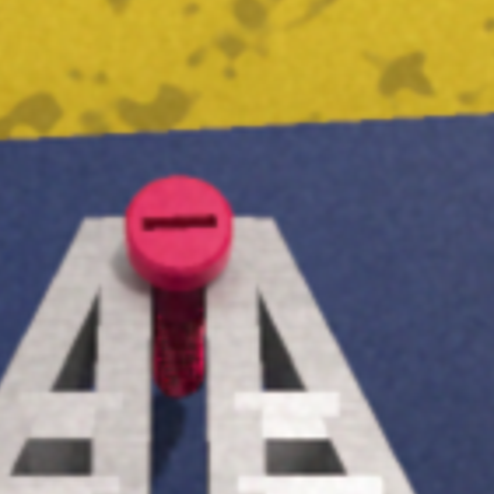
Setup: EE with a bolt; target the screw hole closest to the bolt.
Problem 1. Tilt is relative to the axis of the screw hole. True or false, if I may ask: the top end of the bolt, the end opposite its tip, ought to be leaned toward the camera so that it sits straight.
True

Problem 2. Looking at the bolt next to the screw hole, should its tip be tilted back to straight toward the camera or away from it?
Its tip should be tilted back away from the camera.

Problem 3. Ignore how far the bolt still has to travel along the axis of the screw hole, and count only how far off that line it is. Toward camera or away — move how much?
1.2 mm away from the camera.

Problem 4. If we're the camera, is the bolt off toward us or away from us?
toward us

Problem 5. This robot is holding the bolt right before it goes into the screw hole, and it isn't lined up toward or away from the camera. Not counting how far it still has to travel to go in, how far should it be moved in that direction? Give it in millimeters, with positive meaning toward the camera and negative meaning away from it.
-1.2 mm
